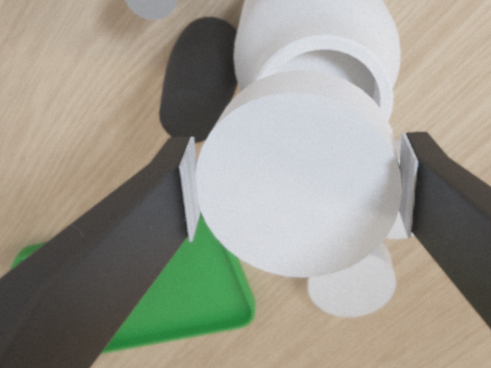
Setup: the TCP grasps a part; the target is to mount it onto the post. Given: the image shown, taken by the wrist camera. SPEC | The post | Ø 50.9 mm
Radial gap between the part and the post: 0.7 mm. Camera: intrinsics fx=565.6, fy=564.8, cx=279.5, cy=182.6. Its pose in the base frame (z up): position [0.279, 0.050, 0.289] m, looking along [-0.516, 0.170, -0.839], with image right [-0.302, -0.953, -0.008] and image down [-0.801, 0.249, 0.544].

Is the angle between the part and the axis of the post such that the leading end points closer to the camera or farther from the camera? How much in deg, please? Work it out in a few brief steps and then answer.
If it were straight, the part would be seen about 31° from end-on
It's seen about 24° from end-on
Its tail end leans 31 - 24 = 7° closer to the camera, so its leading end points farther from the camera
So: 7° farther

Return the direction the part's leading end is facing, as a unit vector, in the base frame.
[-0.14, -0.07, -0.99]

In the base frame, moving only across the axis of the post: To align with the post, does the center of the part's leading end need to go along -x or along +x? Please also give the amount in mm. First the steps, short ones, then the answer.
Move right ≈ 8.0 mm, along [-0.19, -0.98, 0.00]
Move farther from the camera ≈ 0.6 mm, along [-0.98, 0.19, 0.00]
x: 8.0 × -0.19 + 0.6 × -0.98 = -2.1 mm
So: 2.1 mm -x

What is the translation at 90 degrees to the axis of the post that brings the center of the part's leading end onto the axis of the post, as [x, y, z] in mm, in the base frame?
[-2.1, -7.7, 0.0]

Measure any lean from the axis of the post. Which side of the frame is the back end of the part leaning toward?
Left

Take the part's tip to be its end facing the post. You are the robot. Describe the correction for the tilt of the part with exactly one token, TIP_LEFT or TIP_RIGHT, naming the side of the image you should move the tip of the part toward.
TIP_LEFT
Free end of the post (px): x=322, y=105
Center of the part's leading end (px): x=303, y=159
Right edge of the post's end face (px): x=390, y=98
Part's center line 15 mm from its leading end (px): x=298, y=181
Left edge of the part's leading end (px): x=214, y=164
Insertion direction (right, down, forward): [0.01, -0.54, 0.84]
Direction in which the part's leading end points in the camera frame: [0.12, -0.44, 0.89]
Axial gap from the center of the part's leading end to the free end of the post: 38.2 mm
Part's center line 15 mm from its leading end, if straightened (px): x=304, y=186
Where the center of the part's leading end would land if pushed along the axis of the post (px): x=300, y=105
